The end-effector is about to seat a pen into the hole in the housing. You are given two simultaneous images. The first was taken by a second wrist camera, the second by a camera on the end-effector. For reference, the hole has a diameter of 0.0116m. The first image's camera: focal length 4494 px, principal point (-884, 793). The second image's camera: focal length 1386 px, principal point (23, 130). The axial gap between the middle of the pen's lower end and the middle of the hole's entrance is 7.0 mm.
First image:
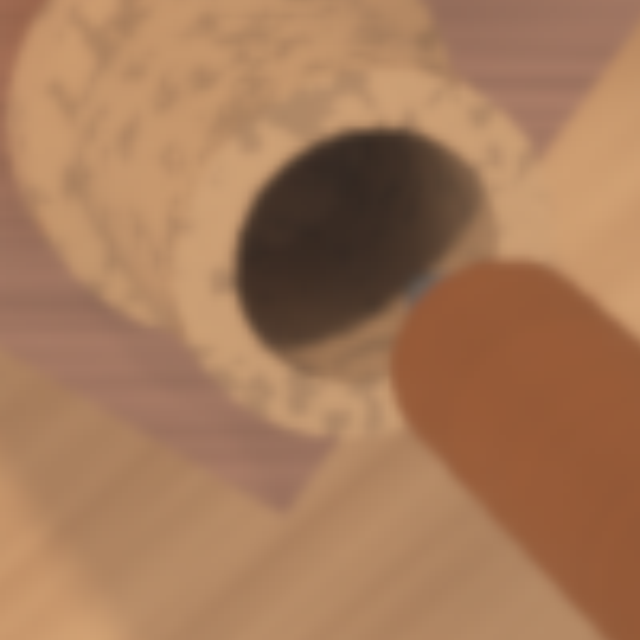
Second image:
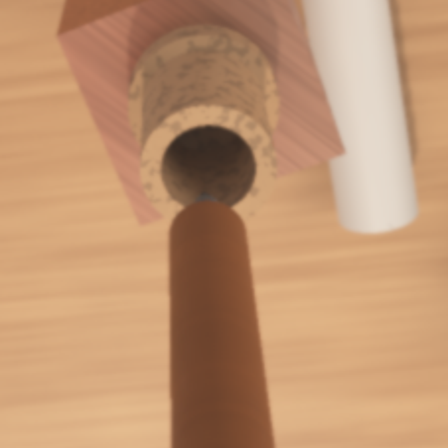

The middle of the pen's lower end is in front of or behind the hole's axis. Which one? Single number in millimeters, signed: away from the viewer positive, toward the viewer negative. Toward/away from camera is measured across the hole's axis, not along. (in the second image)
0
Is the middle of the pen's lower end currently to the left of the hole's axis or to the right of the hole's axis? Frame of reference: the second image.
left
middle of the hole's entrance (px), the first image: (365, 256)
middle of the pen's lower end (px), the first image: (417, 284)
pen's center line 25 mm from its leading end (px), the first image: (604, 466)
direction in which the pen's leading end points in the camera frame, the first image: [-0.01, -0.38, 0.93]
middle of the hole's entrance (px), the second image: (208, 169)
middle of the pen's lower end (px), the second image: (204, 195)
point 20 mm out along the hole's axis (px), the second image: (214, 238)
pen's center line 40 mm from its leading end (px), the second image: (217, 370)
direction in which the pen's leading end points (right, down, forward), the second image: [0.09, -0.35, 0.93]
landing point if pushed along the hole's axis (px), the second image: (203, 172)
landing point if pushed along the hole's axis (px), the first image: (372, 240)
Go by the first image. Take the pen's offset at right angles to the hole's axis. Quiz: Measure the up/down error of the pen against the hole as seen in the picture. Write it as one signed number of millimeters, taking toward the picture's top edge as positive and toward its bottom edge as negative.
+1 mm
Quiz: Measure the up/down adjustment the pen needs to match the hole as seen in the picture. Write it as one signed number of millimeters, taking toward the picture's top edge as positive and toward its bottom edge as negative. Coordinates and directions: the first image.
-1 mm
